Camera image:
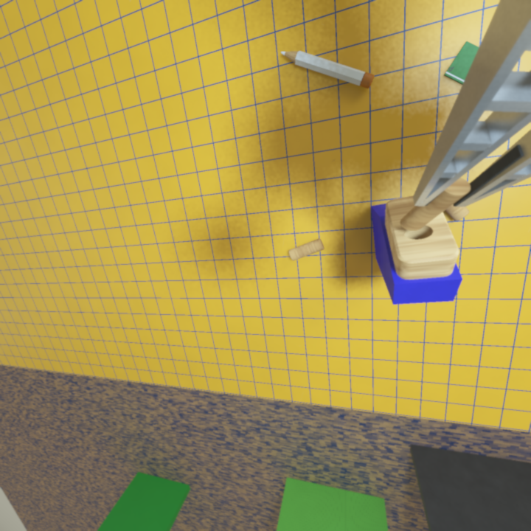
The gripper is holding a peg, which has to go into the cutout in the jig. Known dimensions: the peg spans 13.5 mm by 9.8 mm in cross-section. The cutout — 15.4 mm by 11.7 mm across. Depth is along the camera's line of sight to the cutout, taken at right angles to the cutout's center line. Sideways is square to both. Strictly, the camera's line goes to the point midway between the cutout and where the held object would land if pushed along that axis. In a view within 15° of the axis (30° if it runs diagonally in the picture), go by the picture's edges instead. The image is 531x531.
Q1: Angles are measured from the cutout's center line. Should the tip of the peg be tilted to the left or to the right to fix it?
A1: The tip should be tilted to the right.
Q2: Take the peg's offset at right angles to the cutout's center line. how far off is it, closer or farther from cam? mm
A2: farther, 1.4 mm
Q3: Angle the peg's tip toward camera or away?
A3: toward
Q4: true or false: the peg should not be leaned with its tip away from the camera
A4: true
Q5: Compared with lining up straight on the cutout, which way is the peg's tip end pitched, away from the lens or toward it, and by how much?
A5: Away from the lens, 12°
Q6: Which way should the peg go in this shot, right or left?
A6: It should go right.
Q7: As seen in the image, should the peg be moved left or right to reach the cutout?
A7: Right
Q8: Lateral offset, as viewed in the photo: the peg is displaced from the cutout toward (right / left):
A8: Left
